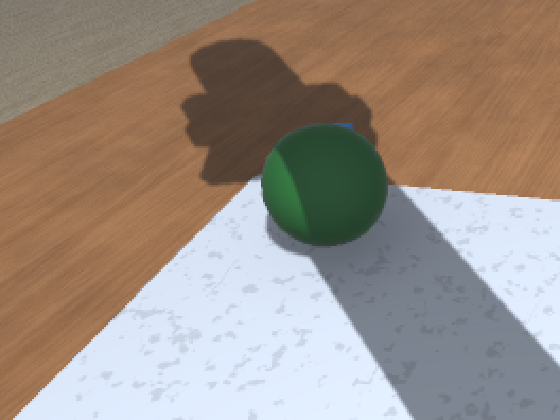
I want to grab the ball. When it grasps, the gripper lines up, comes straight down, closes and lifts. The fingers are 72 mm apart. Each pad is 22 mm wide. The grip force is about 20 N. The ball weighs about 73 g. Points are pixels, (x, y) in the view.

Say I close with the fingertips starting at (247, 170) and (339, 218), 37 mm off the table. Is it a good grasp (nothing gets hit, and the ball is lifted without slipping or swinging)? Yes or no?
Yes
